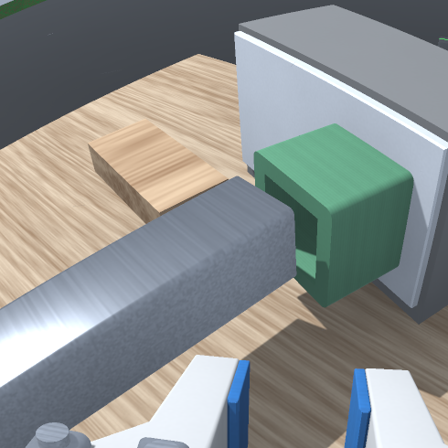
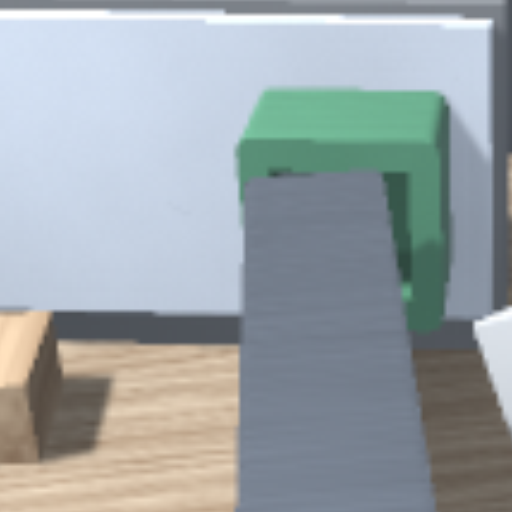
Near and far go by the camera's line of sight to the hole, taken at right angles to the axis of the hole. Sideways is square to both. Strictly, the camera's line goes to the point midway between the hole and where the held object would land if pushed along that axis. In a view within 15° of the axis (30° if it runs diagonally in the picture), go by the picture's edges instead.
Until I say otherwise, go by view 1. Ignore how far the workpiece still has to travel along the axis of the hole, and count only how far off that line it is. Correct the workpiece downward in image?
Yes

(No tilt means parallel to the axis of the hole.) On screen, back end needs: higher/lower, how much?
Higher, 6°

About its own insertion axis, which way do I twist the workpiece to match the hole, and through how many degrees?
Clockwise, through 2 degrees.

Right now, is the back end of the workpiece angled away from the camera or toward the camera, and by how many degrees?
Toward the camera, 6 degrees

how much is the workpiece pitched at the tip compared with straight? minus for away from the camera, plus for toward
-6°
